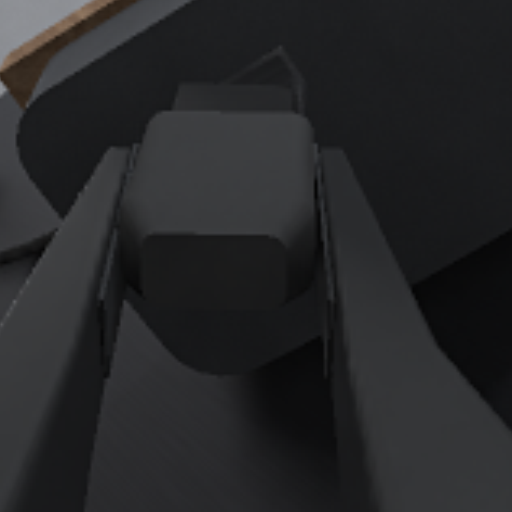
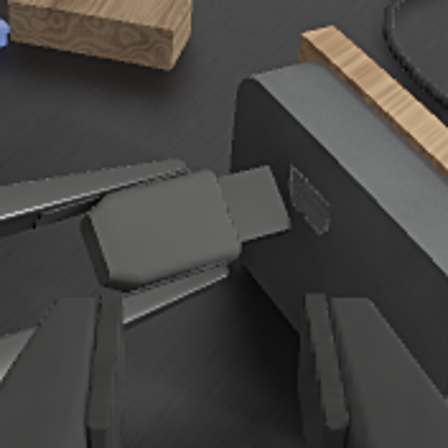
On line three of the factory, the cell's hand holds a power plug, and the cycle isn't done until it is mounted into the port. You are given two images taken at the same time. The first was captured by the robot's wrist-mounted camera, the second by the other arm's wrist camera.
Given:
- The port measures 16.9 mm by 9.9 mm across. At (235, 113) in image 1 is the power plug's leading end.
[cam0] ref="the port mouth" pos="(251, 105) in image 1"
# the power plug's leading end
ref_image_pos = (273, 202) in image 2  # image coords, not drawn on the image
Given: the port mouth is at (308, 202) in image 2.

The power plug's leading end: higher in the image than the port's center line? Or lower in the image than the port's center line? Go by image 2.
higher
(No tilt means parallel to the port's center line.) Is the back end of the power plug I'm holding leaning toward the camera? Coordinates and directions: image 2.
Yes.
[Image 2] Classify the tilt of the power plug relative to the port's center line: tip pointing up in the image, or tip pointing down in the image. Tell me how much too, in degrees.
down, 2°
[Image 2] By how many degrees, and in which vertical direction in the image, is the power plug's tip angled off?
2° down
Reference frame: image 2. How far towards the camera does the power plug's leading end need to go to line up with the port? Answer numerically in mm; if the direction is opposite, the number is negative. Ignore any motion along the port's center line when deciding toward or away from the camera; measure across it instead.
-2.8
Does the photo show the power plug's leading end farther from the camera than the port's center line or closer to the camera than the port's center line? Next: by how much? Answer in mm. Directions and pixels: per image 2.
closer, 2.8 mm
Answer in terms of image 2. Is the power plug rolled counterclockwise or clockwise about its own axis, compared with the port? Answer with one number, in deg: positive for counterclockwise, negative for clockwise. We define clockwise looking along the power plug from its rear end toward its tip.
-33
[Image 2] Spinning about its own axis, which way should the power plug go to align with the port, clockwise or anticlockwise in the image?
It should go anticlockwise.
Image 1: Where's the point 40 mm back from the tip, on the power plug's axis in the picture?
(218, 237)
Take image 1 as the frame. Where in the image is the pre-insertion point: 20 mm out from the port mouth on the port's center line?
(250, 159)
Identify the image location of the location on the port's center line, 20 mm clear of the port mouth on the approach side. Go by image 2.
(241, 224)
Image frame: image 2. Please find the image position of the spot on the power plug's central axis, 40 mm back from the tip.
(127, 241)
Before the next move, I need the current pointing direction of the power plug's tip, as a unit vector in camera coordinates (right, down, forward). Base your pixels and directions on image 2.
[0.88, -0.26, 0.40]
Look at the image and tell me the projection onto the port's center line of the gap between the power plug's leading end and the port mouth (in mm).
11.0 mm
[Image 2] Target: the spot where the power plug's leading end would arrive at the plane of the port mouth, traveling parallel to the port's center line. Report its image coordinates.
(310, 190)
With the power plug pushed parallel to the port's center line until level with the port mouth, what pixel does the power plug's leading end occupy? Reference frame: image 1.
(237, 86)
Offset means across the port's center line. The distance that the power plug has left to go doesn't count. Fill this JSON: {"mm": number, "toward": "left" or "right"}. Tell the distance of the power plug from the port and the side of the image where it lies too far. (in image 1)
{"mm": 2.3, "toward": "left"}
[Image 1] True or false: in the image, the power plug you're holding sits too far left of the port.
True
